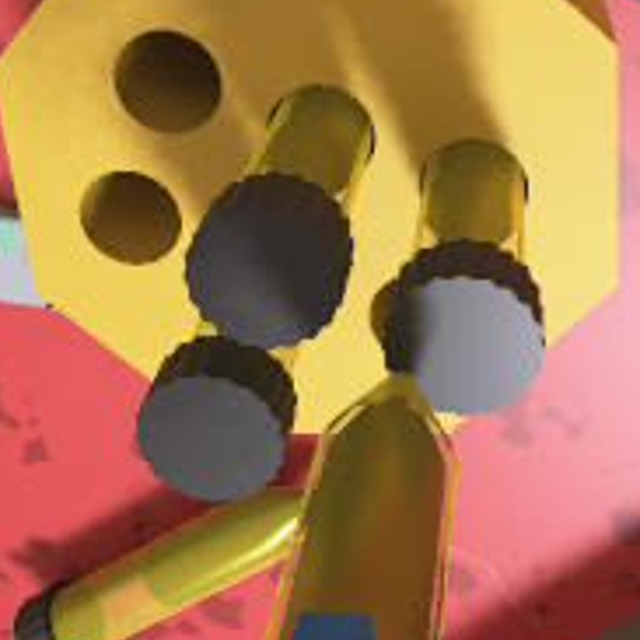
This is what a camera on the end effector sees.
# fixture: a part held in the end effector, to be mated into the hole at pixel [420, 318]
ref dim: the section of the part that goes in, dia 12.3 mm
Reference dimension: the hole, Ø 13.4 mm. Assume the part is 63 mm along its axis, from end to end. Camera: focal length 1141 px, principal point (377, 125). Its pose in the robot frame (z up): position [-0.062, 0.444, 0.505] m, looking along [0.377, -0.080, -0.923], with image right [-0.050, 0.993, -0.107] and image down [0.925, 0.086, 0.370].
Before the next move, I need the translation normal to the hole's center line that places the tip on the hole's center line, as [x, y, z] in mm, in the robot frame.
[14.5, 0.3, 0.0]
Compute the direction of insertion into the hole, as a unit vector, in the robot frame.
[0.00, 0.00, -1.00]
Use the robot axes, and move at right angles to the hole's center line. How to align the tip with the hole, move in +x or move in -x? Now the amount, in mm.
+x, 14 mm
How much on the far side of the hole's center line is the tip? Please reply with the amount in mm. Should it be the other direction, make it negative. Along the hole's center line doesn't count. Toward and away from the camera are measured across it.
-14
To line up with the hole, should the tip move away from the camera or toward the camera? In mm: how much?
Away, 14 mm
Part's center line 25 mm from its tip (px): (363, 585)
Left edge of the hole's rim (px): (368, 311)
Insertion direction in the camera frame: [0.11, -0.37, 0.92]
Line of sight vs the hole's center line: 32 degrees
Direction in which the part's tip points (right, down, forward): [0.13, -0.39, 0.91]
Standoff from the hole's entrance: 36 mm
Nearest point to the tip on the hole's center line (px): (394, 507)
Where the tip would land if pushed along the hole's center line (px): (425, 217)
